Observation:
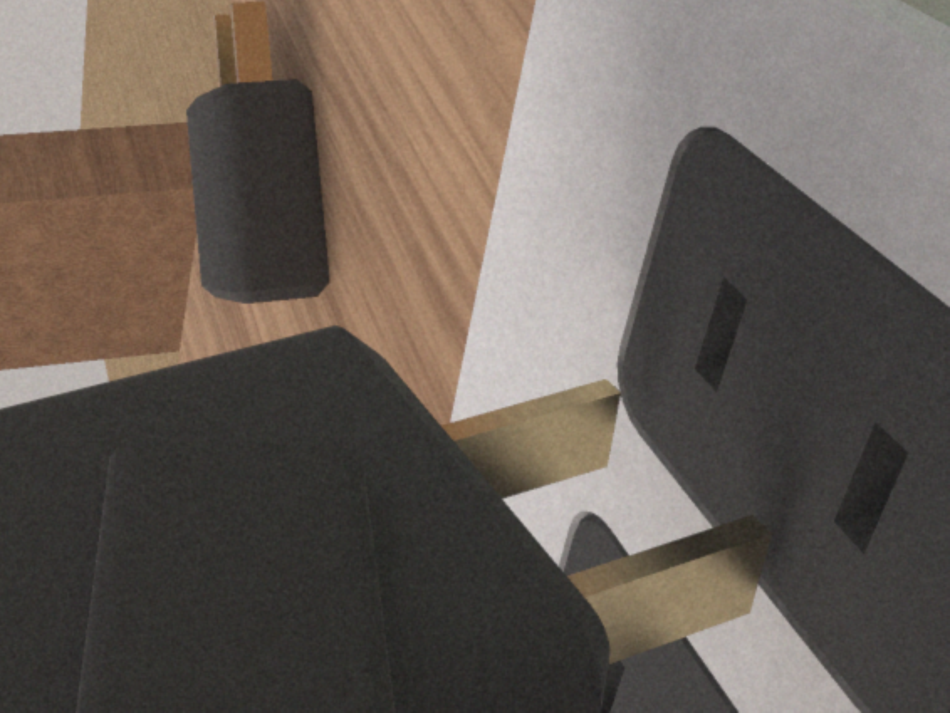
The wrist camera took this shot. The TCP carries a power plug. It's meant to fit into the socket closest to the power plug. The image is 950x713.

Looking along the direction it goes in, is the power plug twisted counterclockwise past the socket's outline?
Yes.
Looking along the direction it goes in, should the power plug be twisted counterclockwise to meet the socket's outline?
No.
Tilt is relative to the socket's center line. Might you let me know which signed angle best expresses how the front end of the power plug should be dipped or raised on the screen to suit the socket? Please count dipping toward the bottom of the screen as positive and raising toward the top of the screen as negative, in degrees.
+7.8°
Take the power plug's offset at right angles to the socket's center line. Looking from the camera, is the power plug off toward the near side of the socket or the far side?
Far side
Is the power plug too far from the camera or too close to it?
Too far from the camera, by 9 mm.
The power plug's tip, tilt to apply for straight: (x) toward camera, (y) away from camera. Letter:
x
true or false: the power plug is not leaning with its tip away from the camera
false
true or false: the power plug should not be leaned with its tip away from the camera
true
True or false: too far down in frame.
True
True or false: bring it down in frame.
False
